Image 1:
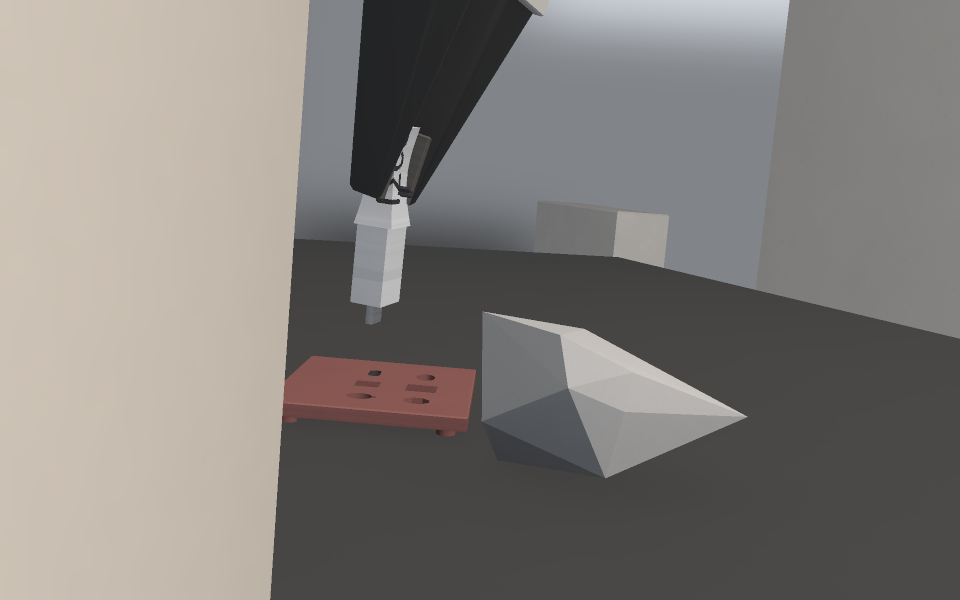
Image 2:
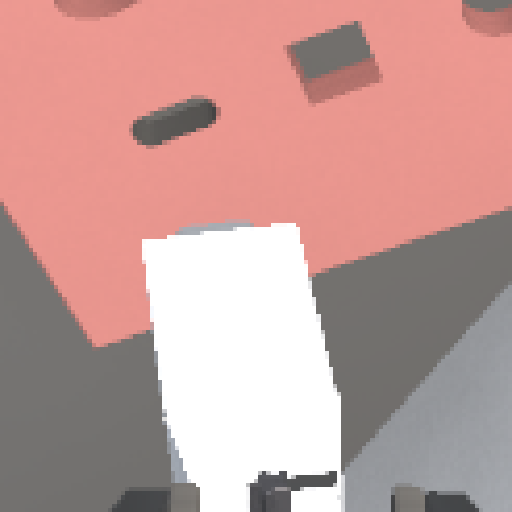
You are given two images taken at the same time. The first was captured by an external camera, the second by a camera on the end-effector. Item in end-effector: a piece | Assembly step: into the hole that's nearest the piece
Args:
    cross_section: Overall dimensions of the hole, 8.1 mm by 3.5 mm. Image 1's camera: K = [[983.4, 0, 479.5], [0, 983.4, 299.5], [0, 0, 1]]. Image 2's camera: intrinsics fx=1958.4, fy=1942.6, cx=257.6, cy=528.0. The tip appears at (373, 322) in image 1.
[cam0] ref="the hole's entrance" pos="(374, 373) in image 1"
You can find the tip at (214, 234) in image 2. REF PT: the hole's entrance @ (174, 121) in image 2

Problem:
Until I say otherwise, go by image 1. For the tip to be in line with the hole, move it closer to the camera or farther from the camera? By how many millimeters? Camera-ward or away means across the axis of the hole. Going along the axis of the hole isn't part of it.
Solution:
Farther, 2.2 mm
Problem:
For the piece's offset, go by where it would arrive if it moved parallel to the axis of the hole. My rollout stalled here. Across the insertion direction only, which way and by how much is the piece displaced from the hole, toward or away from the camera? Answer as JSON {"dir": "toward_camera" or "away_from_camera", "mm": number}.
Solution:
{"dir": "toward_camera", "mm": 2.2}
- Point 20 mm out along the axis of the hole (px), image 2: (185, 268)
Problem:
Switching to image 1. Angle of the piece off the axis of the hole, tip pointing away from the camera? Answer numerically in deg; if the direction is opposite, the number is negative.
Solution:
4
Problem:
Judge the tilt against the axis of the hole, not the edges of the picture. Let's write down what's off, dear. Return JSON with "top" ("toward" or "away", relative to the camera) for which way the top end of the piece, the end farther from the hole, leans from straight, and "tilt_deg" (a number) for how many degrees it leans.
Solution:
{"top": "toward", "tilt_deg": 4}
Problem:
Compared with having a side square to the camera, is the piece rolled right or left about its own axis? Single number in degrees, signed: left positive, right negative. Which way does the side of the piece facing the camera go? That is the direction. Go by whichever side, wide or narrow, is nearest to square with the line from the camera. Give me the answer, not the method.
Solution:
25
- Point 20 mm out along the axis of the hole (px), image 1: (379, 305)
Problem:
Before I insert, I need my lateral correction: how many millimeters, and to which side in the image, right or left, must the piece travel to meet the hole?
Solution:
1.5 mm, right
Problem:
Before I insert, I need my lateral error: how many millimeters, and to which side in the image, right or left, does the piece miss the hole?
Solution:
1.5 mm, left
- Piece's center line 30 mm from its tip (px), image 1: (382, 219)
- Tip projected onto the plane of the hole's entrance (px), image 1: (369, 374)
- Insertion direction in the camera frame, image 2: [-0.07, -0.75, 0.66]
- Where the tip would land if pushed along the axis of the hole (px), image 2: (204, 123)
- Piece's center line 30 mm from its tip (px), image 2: (259, 477)
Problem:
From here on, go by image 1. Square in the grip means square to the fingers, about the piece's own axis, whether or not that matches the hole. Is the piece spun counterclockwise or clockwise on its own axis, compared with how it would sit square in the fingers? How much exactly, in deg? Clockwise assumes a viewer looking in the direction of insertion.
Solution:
Counterclockwise, 3°
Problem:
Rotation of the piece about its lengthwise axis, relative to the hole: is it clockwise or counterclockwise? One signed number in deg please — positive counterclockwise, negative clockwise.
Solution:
-19
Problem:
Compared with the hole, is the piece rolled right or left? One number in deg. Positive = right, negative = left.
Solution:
-19
